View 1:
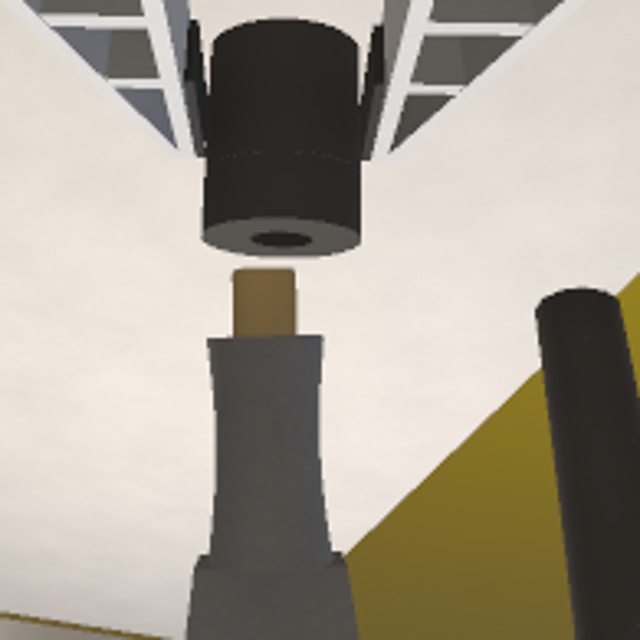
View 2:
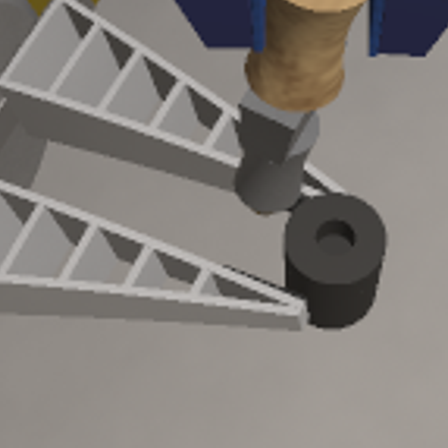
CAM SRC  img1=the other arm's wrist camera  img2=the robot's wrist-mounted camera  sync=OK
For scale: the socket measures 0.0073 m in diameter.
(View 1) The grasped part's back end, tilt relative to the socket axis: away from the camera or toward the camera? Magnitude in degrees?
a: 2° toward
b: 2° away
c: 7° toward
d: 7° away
d
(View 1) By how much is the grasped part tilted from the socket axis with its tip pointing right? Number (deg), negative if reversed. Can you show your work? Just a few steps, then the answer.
Tip at (263, 269)
30 mm back along its center line: (271, 601)
If it were straight, that would be at (254, 608)
The difference has a component of 16.9 px right
At about 11.15 px/mm, that's 16.9 / 11.15 = 1.5 mm
Its back end leans asin(1.5 / 30) = 3° that way, so its tip points left
So: -3
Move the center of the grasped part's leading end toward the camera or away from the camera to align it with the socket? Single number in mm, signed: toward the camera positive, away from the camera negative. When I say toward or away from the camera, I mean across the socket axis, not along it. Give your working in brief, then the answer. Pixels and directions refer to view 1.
View 1: tip at (263, 269), socket at (281, 239)
View 2: tip at (264, 200), socket at (335, 237)
Let g be the gap along the axis, d the offset away from view 1's camera, and s the offset to the right in view 1
s ≈ -1.8 mm
In view 1 it looks 3.0 mm out along the axis: 0.97 g + 0.24 d = 3.0
In view 2 it looks -13.1 mm across the axis (right is positive): 0.94 d + 0.35 s = -13.1
Solving: g = 6.4 mm, d = -13.3 mm
So: -13.3
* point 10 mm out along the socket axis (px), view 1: (279, 327)
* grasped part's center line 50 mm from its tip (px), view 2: (303, 33)
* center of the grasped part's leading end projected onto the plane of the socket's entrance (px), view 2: (265, 216)
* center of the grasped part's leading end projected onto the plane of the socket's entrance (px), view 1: (265, 207)
